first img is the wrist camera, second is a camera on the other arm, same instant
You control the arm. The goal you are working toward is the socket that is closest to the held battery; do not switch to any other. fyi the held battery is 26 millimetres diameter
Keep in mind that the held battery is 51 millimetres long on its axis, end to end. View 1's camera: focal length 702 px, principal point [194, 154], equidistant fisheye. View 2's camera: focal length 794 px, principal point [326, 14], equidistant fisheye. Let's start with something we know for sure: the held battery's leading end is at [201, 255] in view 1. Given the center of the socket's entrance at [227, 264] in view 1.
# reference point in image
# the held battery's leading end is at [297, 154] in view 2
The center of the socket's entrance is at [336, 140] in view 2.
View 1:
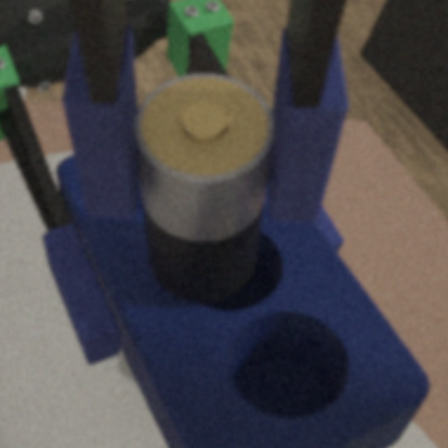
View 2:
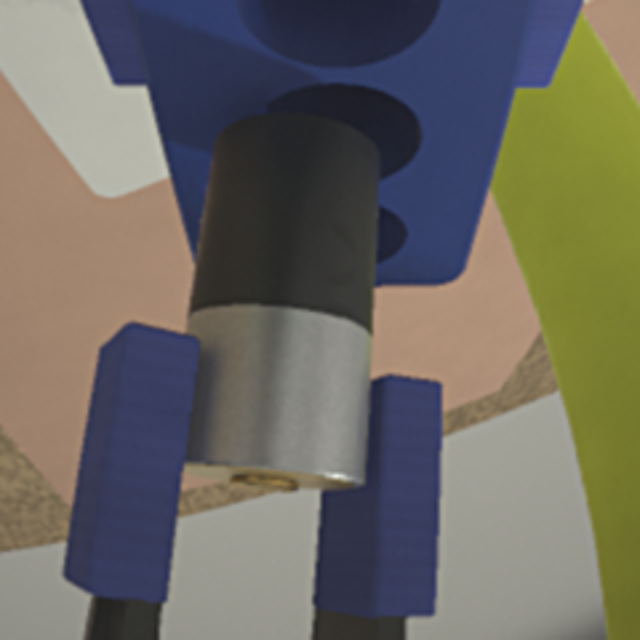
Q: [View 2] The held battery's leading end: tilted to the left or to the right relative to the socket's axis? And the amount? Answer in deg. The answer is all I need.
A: right, 3.4 degrees
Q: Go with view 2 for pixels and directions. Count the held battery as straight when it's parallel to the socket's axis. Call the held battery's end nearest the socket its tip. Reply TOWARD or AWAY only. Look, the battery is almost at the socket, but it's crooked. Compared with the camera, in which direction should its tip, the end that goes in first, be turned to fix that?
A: AWAY
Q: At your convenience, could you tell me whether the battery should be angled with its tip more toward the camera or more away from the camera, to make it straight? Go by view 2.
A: Away
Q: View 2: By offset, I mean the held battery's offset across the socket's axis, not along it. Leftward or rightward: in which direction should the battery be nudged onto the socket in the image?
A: Rightward
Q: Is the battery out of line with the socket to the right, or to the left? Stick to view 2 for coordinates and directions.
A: left
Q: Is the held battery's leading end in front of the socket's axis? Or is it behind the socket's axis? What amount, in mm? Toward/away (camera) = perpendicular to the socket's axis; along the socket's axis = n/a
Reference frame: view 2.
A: in front, 2.0 mm
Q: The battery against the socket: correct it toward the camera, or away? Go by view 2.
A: away
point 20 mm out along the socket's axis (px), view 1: [231, 211]
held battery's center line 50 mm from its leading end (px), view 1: [204, 123]
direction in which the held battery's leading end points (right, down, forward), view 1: [0.00, 0.60, 0.80]
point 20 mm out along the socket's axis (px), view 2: [336, 247]
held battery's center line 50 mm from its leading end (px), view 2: [264, 479]
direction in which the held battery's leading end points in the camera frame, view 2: [0.07, -0.77, 0.63]
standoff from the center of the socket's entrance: 4.6 mm
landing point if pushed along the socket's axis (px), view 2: [297, 131]
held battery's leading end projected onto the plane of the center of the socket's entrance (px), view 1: [201, 266]
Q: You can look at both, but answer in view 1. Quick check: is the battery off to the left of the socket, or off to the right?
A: It's off to the left.
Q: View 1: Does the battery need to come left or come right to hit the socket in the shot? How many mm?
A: Right, 6.5 mm
